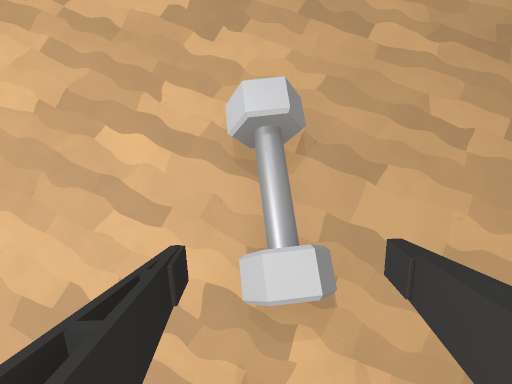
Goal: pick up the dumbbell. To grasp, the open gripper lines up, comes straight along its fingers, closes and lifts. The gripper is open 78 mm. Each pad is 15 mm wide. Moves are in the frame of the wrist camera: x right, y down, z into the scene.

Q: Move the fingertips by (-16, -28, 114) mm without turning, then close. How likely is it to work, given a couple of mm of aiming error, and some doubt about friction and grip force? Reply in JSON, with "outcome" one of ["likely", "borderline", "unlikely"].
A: {"outcome": "likely"}

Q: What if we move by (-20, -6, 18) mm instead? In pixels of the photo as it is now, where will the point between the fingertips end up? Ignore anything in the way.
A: (238, 238)

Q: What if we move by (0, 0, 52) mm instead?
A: (276, 237)

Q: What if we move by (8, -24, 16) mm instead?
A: (298, 199)

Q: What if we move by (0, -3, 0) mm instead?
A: (285, 251)

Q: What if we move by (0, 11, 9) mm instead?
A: (283, 279)

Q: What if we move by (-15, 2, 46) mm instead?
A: (250, 243)

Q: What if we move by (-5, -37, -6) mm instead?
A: (274, 164)

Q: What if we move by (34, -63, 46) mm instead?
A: (335, 129)
